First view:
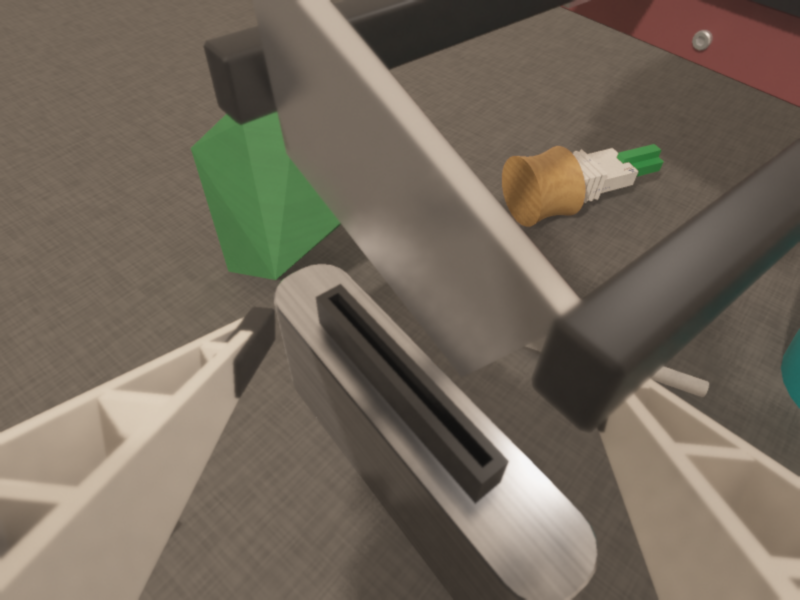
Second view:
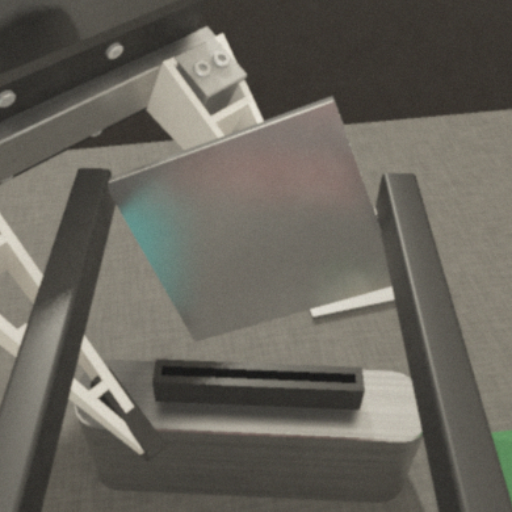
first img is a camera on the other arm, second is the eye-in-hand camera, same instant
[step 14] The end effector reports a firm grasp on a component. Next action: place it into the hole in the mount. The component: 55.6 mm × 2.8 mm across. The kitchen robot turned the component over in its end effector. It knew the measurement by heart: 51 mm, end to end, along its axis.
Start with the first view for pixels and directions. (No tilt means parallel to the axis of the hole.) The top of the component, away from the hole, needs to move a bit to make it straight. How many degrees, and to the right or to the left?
4° to the left

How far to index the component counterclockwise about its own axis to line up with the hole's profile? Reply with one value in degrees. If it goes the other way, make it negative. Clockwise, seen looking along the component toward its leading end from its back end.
-1

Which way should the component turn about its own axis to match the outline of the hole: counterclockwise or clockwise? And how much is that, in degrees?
1° clockwise

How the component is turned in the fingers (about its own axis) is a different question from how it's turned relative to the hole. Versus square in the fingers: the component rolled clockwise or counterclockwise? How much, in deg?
3° clockwise

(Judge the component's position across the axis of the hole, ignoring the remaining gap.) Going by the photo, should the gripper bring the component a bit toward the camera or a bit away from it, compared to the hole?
A bit toward the camera, 6.2 mm.

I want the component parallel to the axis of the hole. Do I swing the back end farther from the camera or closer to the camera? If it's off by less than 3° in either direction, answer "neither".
Farther

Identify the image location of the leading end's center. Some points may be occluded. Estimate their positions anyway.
(376, 257)

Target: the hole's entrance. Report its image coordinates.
(401, 369)

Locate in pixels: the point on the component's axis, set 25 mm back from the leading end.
(384, 205)

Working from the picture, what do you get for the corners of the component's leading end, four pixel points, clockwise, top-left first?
(286, 154), (298, 146), (472, 368), (461, 377)

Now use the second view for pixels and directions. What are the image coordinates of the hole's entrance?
(258, 374)

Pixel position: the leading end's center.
(293, 311)

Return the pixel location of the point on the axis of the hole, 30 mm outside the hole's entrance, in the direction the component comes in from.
(261, 310)

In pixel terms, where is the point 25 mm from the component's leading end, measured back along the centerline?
(257, 233)

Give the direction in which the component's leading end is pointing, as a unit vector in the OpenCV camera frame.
[0.39, 0.82, 0.42]

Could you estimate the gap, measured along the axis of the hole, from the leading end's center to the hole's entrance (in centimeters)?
2.93

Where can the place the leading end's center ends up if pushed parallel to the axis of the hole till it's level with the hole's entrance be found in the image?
(287, 374)

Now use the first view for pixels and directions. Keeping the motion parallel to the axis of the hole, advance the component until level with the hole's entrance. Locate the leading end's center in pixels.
(377, 347)

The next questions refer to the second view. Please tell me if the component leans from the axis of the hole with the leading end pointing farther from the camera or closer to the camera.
Closer

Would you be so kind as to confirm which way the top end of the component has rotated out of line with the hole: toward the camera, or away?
Away
